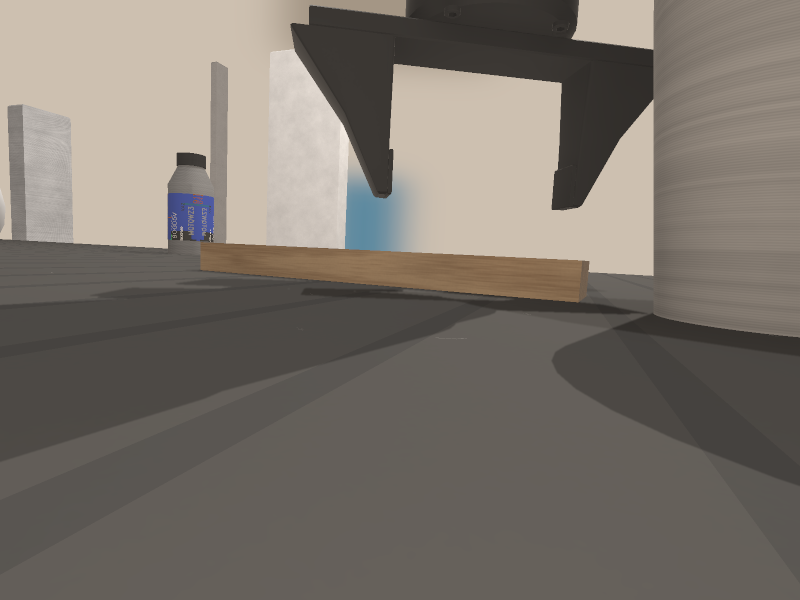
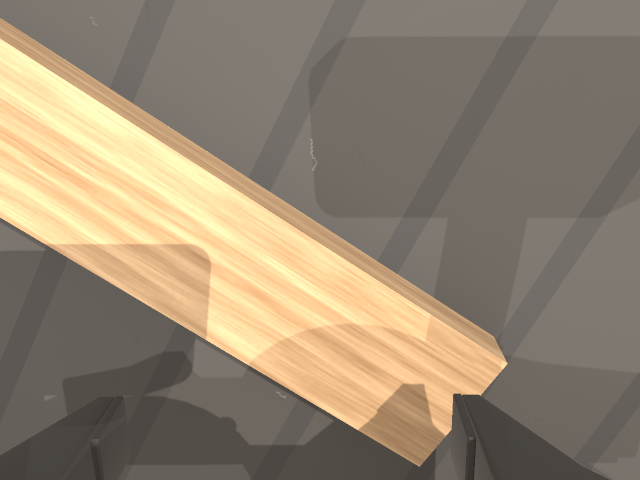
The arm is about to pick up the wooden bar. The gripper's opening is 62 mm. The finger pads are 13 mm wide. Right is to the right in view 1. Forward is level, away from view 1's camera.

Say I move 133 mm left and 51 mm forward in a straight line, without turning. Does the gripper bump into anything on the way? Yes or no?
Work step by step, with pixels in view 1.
Path of the gripper's tip: (476, 202) to (168, 200)
Height above the table: 32 mm to 32 mm
Nothing is in the way.
Answer: No
